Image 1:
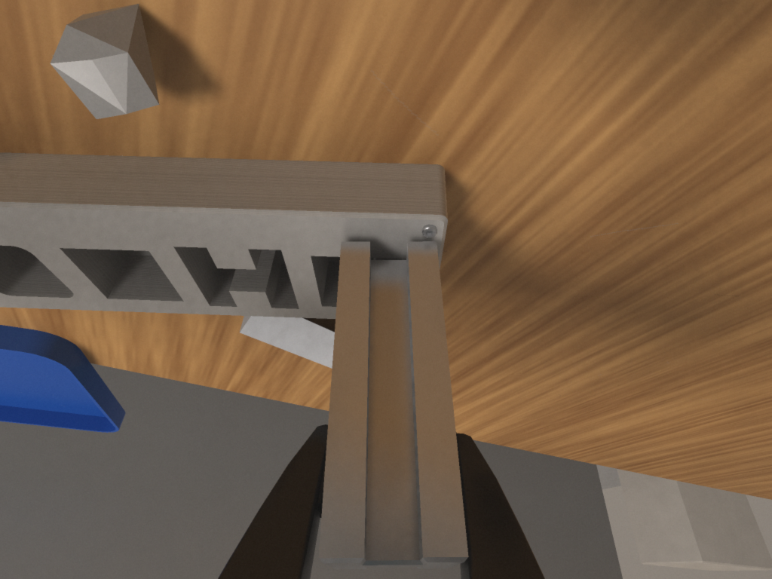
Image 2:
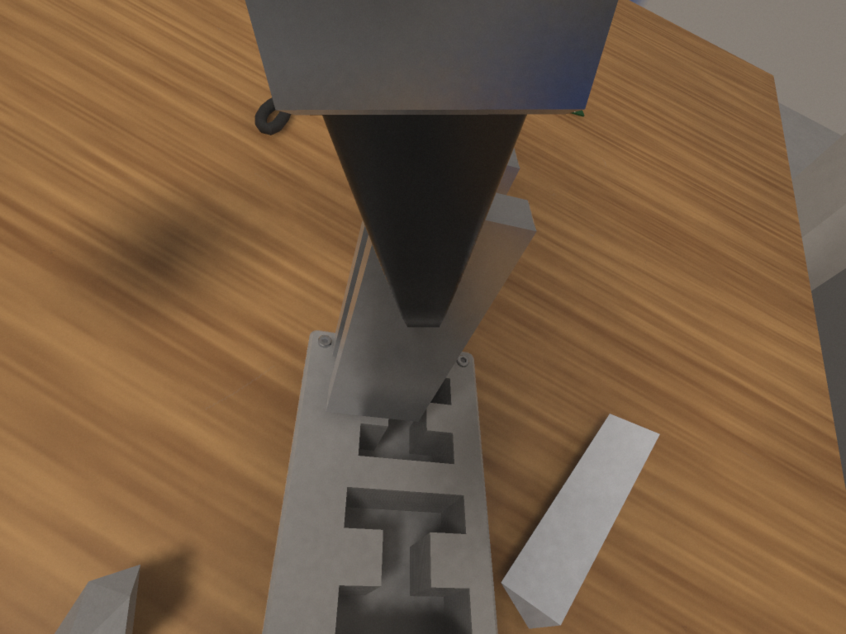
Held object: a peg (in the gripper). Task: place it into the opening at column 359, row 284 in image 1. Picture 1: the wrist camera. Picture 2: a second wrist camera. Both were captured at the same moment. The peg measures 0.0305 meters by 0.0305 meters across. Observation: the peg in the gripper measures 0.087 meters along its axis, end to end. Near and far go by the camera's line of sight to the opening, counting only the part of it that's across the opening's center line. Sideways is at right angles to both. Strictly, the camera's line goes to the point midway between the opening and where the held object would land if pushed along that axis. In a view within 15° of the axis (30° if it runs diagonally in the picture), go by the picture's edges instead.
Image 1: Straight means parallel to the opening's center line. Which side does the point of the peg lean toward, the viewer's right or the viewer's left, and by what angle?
The viewer's left, 3°
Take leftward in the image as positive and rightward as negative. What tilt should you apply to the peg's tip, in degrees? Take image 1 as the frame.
-3°
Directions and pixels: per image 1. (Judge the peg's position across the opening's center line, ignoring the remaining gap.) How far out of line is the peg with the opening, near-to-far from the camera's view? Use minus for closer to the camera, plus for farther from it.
-13.3 mm
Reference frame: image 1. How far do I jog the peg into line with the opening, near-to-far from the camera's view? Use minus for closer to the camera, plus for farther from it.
+13.3 mm
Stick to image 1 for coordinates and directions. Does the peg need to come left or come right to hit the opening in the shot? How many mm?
Left, 10.3 mm
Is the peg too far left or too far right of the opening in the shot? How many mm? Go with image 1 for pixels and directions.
Right, 10.3 mm
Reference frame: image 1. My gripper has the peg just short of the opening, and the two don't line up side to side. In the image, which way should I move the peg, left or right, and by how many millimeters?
Left, 10.3 mm
